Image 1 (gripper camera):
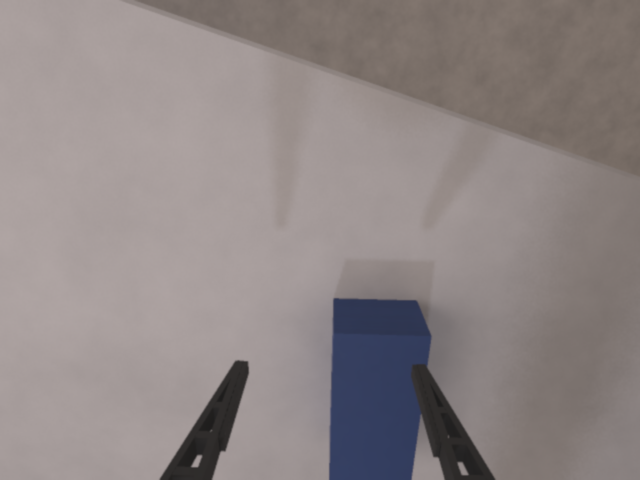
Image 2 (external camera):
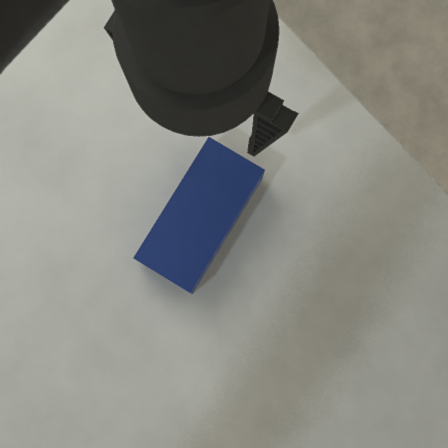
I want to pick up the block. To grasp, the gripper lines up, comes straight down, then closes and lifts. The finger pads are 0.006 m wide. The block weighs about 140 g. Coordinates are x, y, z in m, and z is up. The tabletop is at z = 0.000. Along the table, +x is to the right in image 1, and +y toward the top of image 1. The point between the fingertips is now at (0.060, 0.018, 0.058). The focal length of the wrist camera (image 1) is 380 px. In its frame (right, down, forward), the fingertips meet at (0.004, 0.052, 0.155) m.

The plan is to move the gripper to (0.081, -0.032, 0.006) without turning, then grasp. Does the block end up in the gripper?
Yes

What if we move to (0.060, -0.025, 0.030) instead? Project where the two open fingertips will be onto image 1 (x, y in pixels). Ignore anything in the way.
(265, 397) and (393, 400)

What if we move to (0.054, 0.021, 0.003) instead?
(258, 292) and (380, 294)

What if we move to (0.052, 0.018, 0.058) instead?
(230, 366) and (391, 369)

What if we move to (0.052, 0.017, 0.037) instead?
(241, 337) and (384, 340)

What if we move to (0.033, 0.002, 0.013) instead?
(219, 332) and (341, 335)

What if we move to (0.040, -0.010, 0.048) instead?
(215, 400) and (358, 403)

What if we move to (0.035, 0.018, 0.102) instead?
(137, 460) and (354, 466)
